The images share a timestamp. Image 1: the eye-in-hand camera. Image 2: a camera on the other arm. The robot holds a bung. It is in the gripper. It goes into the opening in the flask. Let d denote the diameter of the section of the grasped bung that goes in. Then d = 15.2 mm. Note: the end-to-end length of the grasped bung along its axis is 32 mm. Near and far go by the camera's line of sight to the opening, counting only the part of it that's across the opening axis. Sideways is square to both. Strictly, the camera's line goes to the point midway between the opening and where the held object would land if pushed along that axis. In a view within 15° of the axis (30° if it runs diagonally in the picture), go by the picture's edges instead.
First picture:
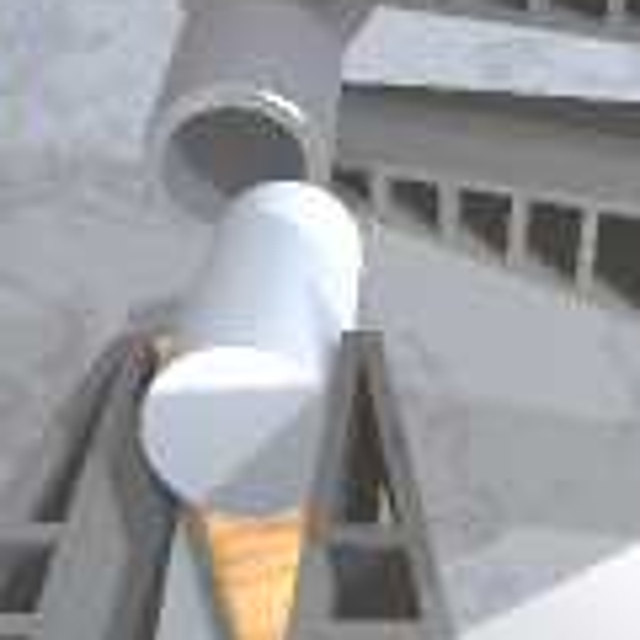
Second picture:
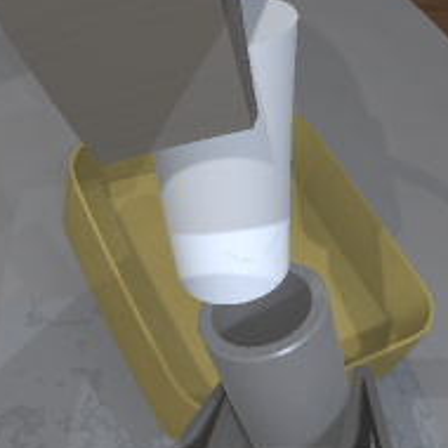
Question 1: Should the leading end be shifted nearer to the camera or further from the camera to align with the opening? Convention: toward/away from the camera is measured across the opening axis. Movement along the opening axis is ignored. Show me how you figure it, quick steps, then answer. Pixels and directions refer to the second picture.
The second picture: leading end at (233, 263), opening at (261, 306)
The first picture: leading end at (287, 248), opening at (233, 171)
Let g be the gap along the axis, d the offset away from the second picture's camera, and s the offset to the right in the second picture
s ≈ -1.8 mm
In the second picture it looks 6.2 mm out along the axis: 0.72 g + 0.69 d + 0.01 s = 6.2
In the first picture it looks 6.6 mm across the axis (right is positive): -0.8 d - 0.6 s = 6.6
Solving: g = 15.2 mm, d = -6.9 mm
Final answer: further

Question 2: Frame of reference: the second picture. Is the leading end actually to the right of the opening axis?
no

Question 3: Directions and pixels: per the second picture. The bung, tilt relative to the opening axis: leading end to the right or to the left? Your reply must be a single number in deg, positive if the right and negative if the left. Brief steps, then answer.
Leading end at (233, 263)
10 mm back along its center line: (226, 199)
If it were straight, that would be at (212, 201)
The difference has a component of 13.5 px to the right
At about 8.64 px/mm, that's 13.5 / 8.64 = 1.6 mm
Its back end leans asin(1.6 / 10) = 9° that way, so its leading end points to the left
Final answer: -9
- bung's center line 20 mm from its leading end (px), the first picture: (260, 356)
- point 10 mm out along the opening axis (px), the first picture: (222, 226)
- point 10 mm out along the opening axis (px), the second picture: (245, 256)
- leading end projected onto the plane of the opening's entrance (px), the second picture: (260, 342)
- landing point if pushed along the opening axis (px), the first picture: (300, 162)

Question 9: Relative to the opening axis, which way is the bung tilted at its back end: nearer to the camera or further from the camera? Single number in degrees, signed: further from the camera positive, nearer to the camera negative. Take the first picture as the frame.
-9

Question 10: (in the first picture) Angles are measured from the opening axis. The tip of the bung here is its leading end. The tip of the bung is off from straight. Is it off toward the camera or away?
away
